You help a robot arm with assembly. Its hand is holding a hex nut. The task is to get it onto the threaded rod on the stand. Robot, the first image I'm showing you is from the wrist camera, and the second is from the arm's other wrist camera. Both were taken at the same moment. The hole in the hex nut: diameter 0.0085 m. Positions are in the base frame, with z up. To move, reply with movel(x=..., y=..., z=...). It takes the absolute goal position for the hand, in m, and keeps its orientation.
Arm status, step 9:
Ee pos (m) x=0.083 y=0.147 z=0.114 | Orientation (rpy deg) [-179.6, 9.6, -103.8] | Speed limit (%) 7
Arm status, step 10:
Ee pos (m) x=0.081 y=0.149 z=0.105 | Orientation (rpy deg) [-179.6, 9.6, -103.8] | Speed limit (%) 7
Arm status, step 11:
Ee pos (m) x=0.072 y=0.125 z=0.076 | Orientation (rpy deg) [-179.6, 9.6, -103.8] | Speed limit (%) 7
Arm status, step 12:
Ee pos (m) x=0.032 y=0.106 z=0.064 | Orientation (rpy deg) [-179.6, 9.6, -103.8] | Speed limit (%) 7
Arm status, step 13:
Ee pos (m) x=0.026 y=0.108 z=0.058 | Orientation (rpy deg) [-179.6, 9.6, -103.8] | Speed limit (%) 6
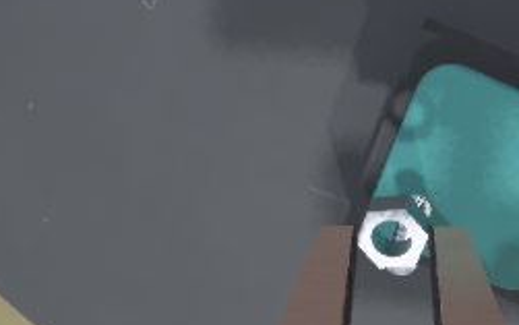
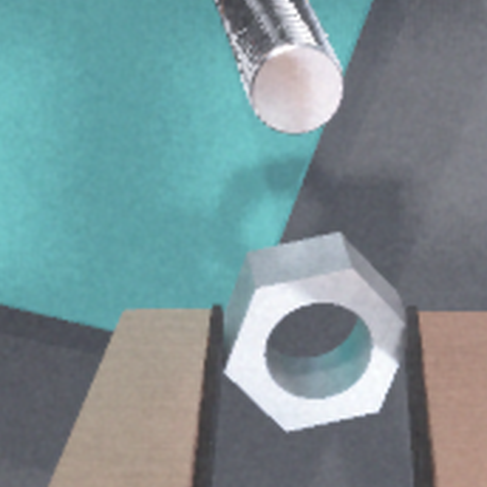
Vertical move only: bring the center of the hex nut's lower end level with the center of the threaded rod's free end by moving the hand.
movel(x=0.026, y=0.108, z=0.048)
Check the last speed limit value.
6%
